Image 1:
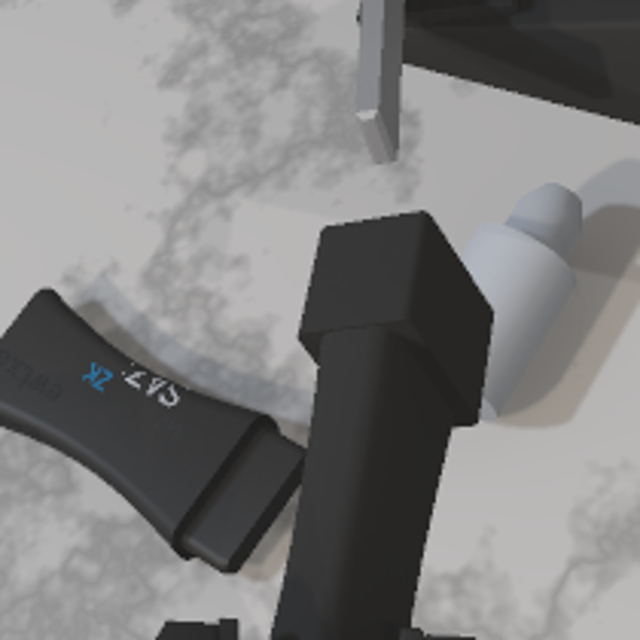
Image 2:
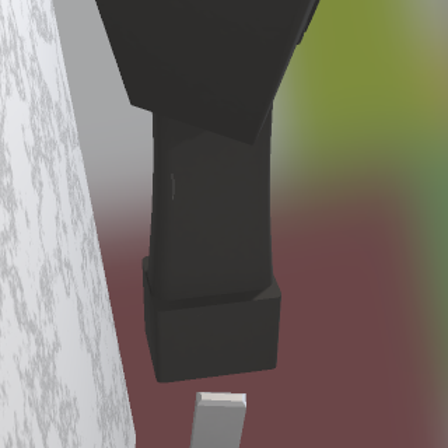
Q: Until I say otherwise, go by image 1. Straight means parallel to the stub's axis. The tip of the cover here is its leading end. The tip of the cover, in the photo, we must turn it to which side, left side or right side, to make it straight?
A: left

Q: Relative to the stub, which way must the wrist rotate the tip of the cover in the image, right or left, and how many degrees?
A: Left, 7 degrees

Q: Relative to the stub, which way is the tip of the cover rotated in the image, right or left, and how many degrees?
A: Right, 7 degrees

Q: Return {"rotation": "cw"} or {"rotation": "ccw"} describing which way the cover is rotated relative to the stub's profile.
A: {"rotation": "ccw"}

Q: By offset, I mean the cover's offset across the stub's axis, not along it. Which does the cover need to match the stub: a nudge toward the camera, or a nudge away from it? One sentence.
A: It needs a nudge toward the camera.

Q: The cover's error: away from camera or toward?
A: Away from the camera.

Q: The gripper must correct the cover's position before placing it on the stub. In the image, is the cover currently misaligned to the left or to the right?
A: To the right

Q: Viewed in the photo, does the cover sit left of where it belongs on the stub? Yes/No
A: No

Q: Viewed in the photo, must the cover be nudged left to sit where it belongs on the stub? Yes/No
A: Yes

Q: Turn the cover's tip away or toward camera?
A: away
